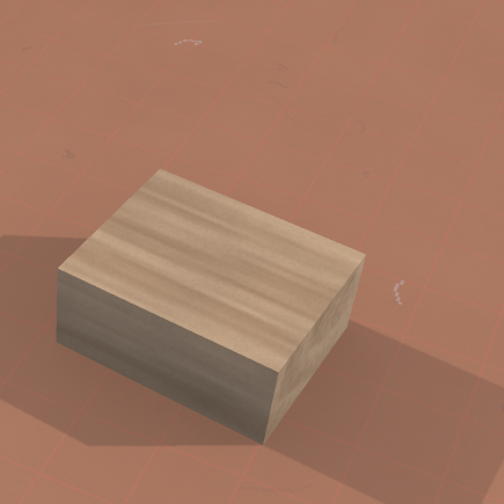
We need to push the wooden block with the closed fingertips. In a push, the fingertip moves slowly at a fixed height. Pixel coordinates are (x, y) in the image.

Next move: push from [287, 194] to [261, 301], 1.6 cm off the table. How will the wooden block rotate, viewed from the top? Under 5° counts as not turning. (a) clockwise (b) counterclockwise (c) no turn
a

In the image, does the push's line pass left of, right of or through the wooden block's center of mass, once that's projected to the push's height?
Right of it

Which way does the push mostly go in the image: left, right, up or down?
down
